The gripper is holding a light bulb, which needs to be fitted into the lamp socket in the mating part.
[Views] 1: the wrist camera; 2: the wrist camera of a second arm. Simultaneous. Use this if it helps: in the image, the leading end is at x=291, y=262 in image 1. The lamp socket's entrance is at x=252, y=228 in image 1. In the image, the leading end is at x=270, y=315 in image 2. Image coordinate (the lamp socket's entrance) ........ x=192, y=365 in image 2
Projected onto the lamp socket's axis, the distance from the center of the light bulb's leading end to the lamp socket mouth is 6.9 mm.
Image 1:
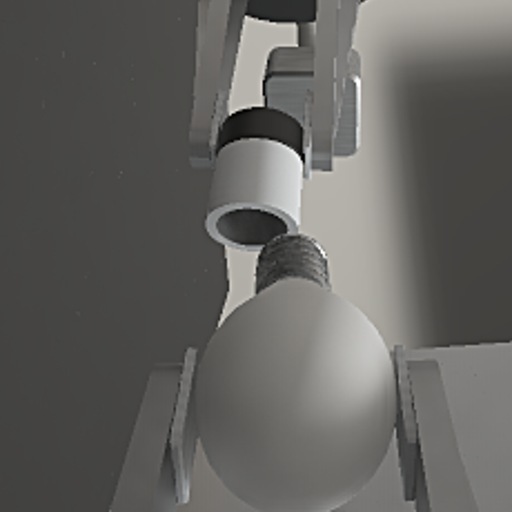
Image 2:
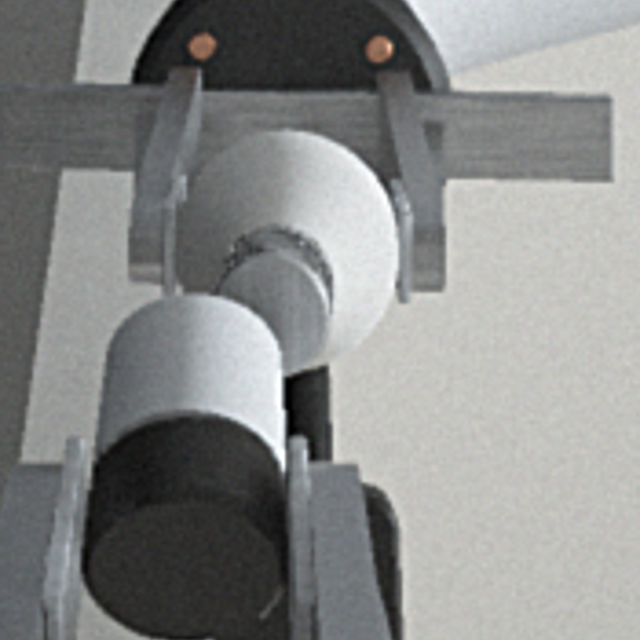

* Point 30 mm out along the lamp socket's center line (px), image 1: x=233, y=388
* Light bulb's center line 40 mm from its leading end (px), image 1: x=297, y=439
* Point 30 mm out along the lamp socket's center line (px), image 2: x=200, y=187
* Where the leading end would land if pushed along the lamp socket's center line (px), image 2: x=271, y=363
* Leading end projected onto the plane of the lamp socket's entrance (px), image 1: x=293, y=230
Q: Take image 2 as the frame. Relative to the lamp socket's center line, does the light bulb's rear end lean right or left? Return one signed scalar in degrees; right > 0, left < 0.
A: 5.8
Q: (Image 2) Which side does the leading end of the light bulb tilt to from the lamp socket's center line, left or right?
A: Left
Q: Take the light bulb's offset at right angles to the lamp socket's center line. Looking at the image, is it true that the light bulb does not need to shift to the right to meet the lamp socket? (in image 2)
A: Yes
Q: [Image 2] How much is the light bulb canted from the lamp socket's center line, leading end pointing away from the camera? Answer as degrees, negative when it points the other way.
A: -26.3
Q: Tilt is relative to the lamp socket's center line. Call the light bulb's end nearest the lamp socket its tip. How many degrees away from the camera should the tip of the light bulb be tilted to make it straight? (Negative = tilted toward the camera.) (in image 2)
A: 26.3°
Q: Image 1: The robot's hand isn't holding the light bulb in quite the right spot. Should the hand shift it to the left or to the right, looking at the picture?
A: It should shift it to the left.
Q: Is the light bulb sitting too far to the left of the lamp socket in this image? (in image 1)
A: No
